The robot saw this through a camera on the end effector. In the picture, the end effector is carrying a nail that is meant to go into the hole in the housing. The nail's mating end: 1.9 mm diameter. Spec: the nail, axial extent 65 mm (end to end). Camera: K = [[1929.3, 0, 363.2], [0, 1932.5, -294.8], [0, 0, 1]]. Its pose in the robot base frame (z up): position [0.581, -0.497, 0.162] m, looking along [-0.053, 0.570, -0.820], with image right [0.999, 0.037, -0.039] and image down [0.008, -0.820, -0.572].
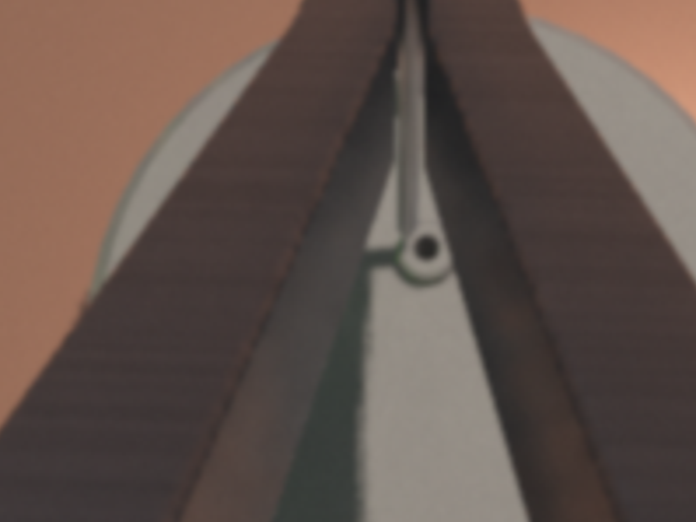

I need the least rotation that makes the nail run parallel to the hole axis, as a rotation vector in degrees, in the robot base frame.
[4, -2, 0]
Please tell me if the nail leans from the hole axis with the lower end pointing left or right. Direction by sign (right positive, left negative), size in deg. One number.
-2
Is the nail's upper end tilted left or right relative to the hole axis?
Right
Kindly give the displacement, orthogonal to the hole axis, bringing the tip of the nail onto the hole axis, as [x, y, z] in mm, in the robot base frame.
[1.7, -0.3, 0.0]
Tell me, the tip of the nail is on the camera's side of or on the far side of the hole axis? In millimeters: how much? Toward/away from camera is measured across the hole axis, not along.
Far side, 0.4 mm
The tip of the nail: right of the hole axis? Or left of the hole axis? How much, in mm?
Left, 1.7 mm
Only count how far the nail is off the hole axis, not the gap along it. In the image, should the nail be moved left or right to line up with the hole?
Right
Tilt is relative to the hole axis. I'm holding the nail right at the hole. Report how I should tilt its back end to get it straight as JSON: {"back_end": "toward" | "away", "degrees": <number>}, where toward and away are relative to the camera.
{"back_end": "toward", "degrees": 4}
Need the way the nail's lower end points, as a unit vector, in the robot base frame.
[-0.03, -0.06, -1.00]
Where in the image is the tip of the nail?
(406, 238)
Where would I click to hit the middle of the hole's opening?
(426, 247)
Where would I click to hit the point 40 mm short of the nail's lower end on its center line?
(411, 17)
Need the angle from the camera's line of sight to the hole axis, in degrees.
19°
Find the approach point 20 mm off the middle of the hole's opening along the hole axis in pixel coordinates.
(423, 163)
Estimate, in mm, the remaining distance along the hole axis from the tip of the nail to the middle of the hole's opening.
1.4 mm
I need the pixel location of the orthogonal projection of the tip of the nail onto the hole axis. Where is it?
(426, 242)
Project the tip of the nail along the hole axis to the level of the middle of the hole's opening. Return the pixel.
(407, 243)
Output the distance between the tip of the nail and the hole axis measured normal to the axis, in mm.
1.8 mm
